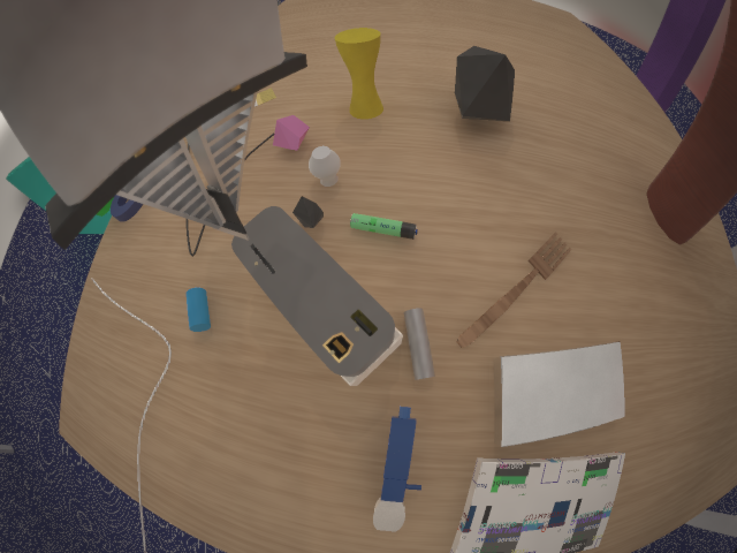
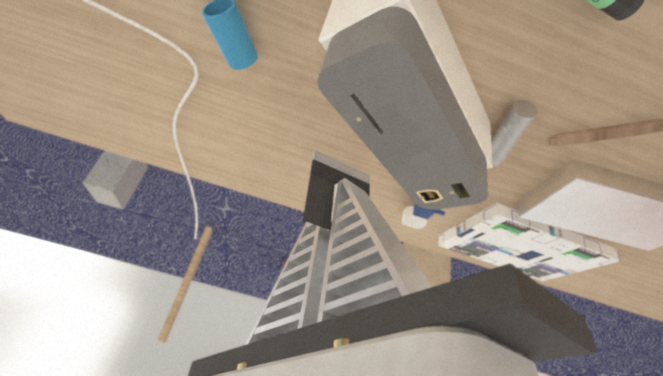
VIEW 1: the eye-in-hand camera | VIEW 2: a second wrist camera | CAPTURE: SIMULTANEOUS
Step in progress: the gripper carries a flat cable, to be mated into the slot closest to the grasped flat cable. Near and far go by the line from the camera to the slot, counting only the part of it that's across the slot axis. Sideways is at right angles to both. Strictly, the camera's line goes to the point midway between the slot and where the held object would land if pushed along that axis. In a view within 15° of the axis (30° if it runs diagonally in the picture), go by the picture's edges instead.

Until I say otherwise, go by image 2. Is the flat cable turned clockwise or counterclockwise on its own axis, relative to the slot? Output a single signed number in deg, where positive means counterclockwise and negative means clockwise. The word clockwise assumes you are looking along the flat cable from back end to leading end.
26

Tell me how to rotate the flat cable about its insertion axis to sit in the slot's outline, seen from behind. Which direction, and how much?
Clockwise, 26 degrees

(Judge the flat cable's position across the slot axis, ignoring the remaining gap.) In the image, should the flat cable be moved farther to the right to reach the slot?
Yes

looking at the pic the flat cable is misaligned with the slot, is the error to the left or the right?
to the left

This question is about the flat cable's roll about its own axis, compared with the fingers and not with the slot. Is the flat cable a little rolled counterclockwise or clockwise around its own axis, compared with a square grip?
Counterclockwise

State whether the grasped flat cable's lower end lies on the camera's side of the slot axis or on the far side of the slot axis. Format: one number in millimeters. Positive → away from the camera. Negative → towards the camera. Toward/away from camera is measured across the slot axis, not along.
-1.4

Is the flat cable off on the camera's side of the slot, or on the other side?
the camera's side

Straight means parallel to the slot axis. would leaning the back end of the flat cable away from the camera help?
yes

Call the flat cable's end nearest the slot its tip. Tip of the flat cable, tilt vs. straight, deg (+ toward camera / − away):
-8°
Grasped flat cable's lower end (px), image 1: [230, 233]
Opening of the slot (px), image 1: [262, 258]
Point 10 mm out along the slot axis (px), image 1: [254, 249]
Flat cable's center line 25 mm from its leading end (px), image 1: [209, 193]
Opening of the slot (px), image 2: [368, 115]
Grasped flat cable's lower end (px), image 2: [342, 163]
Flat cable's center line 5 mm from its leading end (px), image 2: [341, 174]
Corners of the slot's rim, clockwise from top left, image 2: [349, 95], [354, 94], [384, 133], [380, 134]
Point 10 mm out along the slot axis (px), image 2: [363, 135]
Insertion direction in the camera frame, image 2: [0.19, -0.83, 0.52]
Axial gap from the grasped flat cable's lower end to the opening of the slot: 24.9 mm
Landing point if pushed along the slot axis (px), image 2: [354, 110]
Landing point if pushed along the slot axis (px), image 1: [253, 257]
